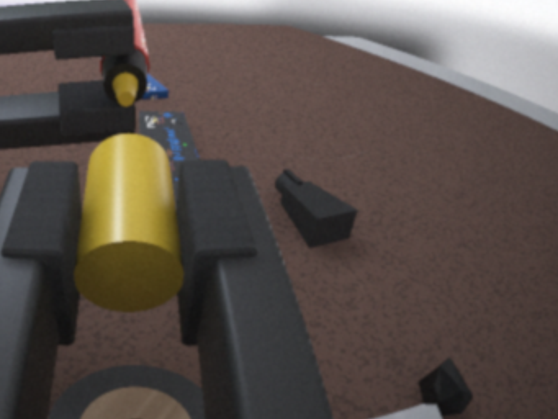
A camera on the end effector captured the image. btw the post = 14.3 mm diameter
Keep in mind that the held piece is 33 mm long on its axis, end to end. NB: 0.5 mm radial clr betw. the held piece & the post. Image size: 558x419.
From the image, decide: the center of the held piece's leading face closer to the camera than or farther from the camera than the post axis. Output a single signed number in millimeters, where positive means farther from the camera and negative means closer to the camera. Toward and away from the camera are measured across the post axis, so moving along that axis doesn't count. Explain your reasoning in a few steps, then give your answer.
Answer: Leading end at (129, 168), post at (126, 98)
Gap along the axis ≈ 26.0 mm
Pushed straight on, it lands at (126, 114)
Its miss has a component of 16.0 px farther from the camera
Scale that way ≈ 3.31 px/mm
Offset = 16.0 / 3.31 = 4.8 mm
=> 4.8
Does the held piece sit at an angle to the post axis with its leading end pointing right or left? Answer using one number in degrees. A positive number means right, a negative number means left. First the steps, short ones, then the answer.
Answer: Leading end at (129, 168)
30 mm back along its center line: (128, 267)
If it were straight, that would be at (132, 267)
The difference has a component of 3.4 px left
At about 5.97 px/mm, that's 3.4 / 5.97 = 0.6 mm
Its tail end leans asin(0.6 / 30) = 1° that way, so its leading end points right
=> 1
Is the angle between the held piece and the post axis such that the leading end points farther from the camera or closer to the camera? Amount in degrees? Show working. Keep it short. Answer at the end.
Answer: If it were straight, the held piece would be seen about 34° from end-on
It's seen about 34° from end-on
Its tail end leans 34 - 34 = 0°
=> 0 deg
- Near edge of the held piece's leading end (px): (127, 133)
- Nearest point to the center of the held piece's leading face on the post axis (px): (128, 149)
